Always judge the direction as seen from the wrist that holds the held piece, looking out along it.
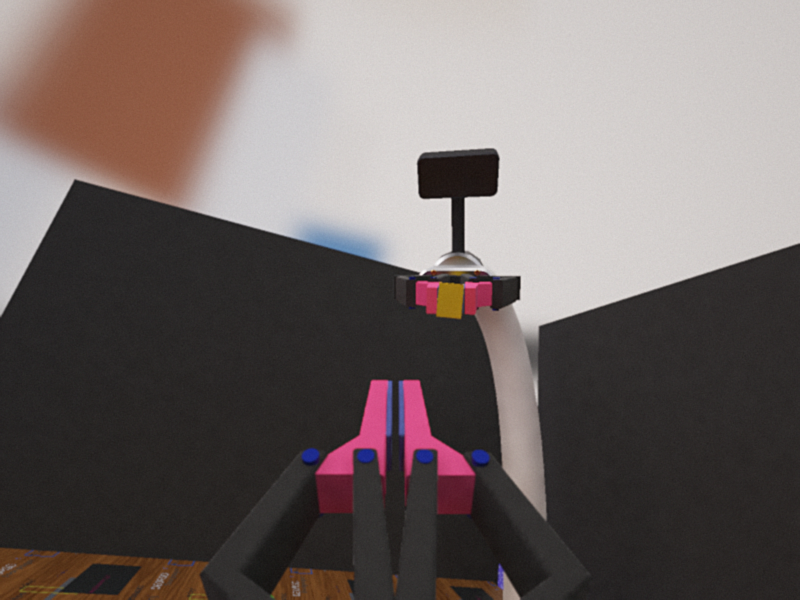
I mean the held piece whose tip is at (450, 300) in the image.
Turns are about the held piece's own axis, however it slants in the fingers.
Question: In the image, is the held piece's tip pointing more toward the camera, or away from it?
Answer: Toward

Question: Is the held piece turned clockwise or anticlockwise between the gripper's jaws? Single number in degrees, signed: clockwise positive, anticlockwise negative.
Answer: -4
